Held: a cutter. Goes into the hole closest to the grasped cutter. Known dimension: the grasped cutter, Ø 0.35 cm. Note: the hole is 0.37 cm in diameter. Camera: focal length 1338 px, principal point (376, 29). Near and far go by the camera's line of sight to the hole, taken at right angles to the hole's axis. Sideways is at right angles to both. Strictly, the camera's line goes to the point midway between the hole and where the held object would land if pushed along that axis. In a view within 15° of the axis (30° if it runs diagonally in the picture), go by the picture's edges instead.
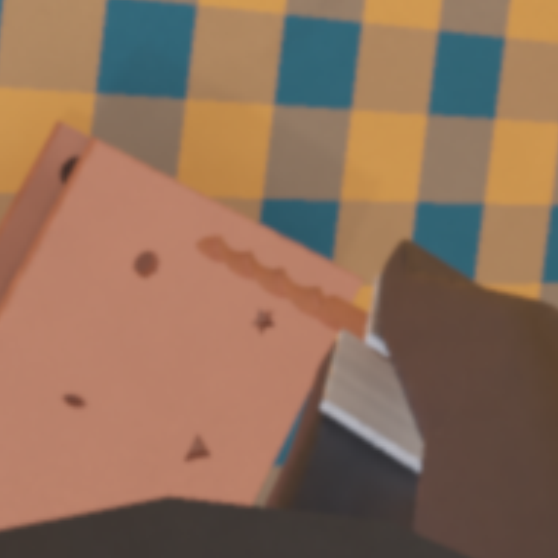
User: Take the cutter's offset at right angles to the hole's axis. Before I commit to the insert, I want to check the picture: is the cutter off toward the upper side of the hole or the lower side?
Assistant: It's off toward the upper side in the picture.
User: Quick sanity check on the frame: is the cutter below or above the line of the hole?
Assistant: Above
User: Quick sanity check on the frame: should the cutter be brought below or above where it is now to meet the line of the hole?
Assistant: Below
